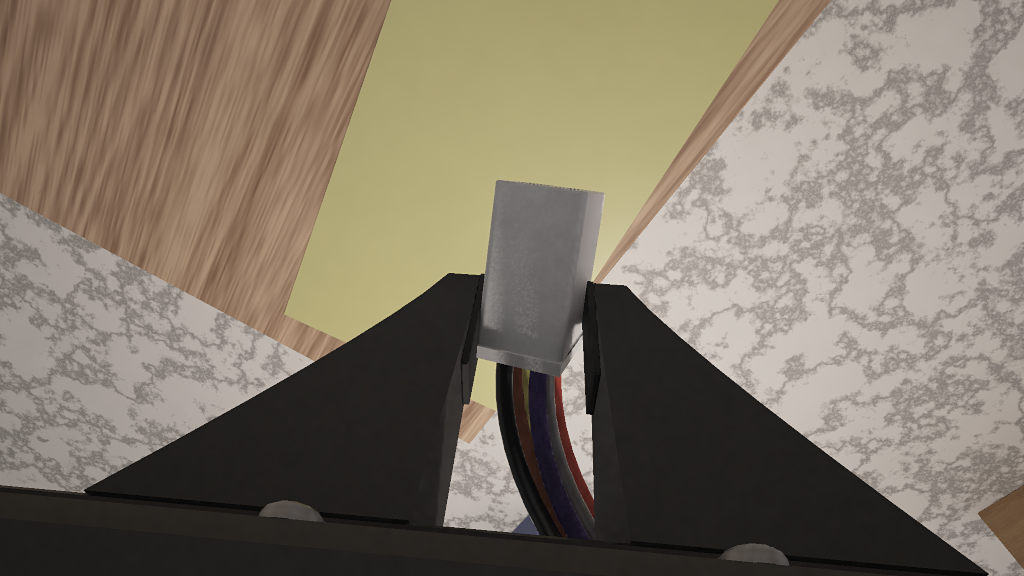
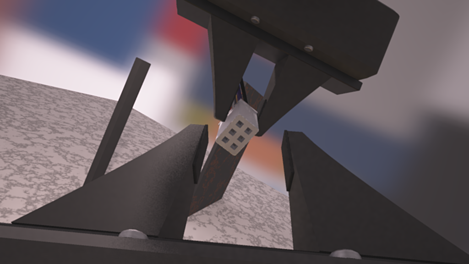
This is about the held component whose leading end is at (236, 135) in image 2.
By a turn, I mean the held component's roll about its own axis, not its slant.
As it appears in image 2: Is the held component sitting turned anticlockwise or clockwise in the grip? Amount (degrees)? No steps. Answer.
14° clockwise
